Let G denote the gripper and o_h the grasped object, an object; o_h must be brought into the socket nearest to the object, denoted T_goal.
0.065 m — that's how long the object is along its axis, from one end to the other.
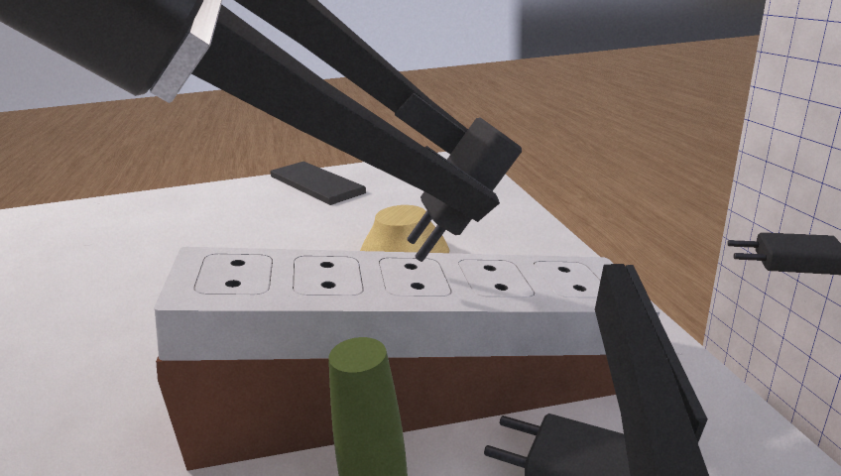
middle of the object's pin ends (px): (414, 250)
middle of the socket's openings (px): (414, 275)
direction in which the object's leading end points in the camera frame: [-0.57, 0.79, 0.22]
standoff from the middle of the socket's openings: 12.8 mm
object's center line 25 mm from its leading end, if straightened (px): (420, 198)
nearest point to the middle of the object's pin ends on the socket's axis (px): (417, 251)
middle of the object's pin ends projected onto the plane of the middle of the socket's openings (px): (411, 275)

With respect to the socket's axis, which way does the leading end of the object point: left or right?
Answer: left

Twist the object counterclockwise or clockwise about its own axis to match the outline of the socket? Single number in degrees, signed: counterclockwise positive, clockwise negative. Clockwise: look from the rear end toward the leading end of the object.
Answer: -1.5

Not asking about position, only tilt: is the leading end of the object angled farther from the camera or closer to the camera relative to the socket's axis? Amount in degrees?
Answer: 9.3° closer

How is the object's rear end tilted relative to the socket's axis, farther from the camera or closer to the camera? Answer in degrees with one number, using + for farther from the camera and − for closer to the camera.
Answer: 9.3

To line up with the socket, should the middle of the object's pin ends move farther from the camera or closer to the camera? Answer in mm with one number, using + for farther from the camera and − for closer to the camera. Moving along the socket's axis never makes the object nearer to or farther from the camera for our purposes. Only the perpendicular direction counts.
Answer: -0.4
